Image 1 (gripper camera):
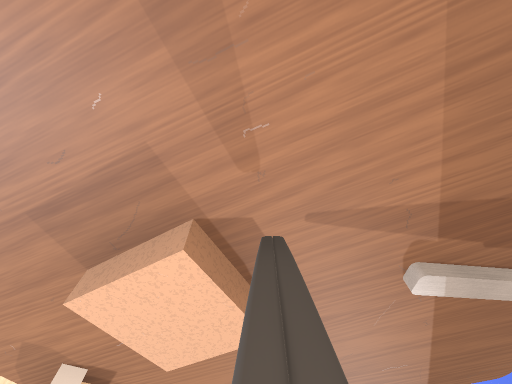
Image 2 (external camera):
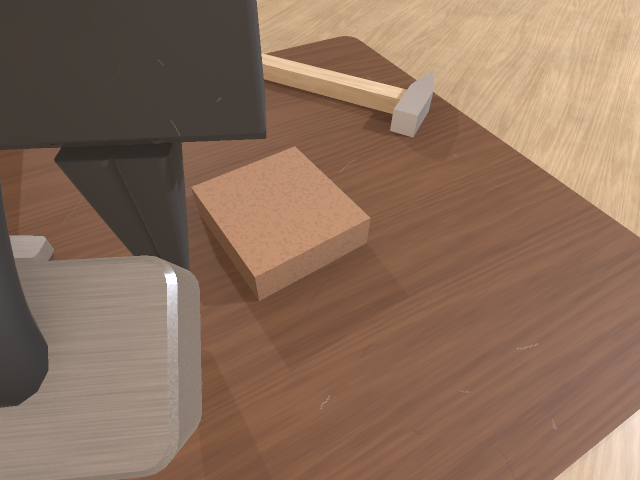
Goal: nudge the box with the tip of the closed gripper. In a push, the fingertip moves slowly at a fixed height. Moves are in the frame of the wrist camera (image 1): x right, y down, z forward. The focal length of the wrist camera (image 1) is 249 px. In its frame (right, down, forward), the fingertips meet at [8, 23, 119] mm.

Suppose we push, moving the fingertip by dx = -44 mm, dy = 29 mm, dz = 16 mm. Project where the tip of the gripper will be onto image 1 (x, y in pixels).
[188, 286]

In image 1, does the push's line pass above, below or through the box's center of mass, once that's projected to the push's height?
Above it

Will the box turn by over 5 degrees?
Yes.

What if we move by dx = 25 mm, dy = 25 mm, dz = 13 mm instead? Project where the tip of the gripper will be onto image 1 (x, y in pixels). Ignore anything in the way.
[317, 282]

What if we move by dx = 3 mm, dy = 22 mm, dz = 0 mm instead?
[277, 284]

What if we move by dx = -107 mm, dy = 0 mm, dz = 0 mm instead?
[48, 239]
